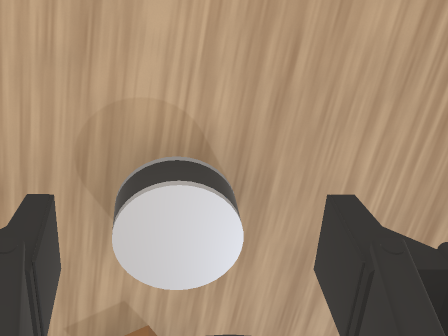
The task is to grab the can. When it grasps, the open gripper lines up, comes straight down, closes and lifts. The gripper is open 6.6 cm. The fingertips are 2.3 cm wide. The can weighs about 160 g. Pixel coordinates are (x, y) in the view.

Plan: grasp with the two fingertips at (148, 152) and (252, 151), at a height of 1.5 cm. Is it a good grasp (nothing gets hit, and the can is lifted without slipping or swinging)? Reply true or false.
false
